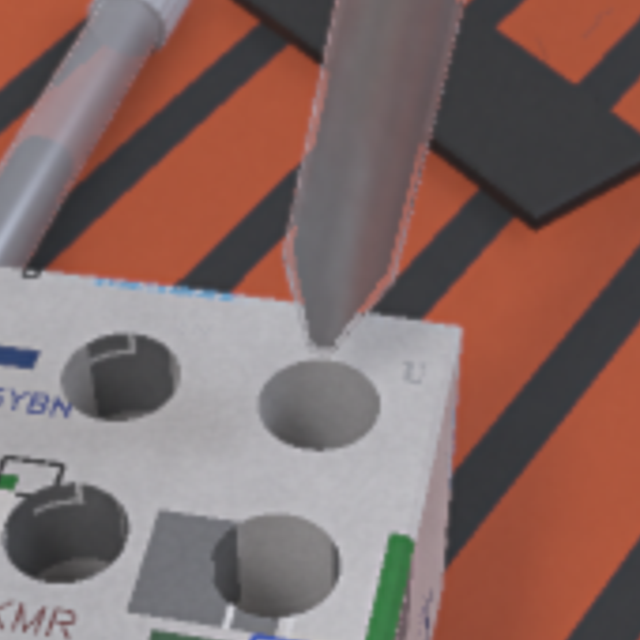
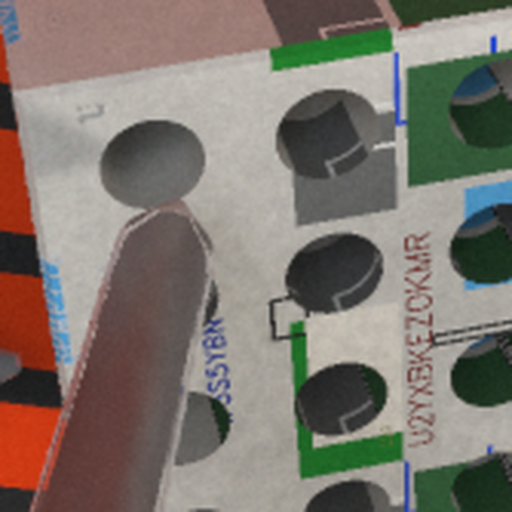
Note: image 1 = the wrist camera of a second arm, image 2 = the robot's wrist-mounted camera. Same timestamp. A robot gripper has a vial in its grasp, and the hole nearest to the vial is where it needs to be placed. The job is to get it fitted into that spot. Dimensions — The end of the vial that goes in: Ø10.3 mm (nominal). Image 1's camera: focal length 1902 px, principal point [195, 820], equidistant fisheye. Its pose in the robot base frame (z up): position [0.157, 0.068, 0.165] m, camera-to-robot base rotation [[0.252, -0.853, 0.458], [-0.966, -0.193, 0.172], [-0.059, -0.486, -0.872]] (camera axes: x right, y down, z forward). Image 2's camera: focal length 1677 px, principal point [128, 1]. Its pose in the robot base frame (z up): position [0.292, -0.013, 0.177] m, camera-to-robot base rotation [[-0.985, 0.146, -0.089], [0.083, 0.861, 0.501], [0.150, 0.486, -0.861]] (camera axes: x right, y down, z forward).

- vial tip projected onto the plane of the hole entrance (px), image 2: [161, 160]
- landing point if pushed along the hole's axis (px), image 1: [320, 413]

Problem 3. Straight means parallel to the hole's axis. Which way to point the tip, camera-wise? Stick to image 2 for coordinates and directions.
Toward the camera.
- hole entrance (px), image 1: [319, 404]
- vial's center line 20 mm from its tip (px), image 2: [148, 314]
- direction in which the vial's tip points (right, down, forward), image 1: [-0.15, 0.68, 0.72]

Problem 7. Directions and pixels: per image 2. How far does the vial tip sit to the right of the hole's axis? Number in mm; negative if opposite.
+1.1

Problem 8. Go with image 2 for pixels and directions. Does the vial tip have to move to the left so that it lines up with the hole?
yes

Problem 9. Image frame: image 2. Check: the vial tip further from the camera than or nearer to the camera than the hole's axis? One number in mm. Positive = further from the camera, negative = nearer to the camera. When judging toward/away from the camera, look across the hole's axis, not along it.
-0.2
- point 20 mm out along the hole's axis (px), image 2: [185, 279]
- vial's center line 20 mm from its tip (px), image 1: [363, 159]
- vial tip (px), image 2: [176, 209]
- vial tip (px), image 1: [319, 349]

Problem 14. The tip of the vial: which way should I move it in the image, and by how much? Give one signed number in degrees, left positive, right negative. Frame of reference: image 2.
15°

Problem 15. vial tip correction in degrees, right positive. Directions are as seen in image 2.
-15
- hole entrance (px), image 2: [152, 165]
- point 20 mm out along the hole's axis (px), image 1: [317, 255]
